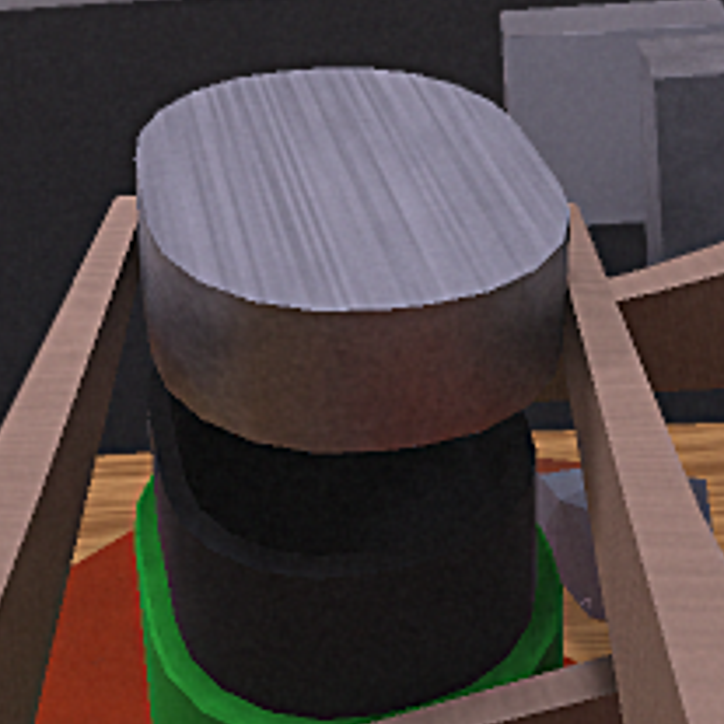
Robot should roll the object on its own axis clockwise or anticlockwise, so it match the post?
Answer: anticlockwise

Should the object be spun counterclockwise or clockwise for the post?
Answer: Counterclockwise

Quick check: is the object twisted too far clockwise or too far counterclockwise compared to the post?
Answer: clockwise

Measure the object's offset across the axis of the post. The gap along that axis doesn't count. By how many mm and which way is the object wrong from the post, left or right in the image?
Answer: 1.7 mm right

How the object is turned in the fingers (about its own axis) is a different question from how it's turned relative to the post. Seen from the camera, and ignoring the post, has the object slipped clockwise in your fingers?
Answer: No

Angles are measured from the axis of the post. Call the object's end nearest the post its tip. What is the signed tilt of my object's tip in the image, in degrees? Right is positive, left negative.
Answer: -3°

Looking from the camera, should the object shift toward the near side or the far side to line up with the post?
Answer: Near side

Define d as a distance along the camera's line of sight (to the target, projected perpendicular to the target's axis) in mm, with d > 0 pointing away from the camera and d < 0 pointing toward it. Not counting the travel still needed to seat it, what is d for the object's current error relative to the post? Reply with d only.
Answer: 3.7
